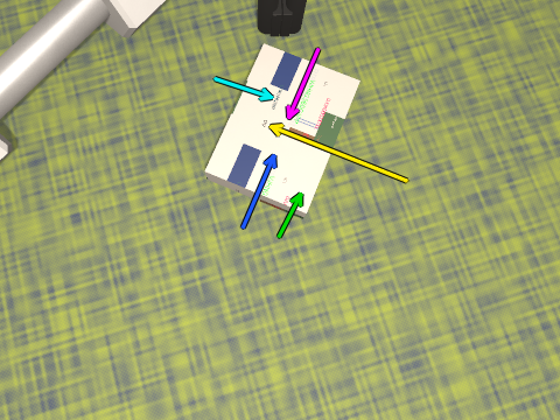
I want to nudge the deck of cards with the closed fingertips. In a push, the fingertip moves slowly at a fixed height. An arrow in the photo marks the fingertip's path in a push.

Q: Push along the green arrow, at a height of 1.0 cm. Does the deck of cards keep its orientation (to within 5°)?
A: No.
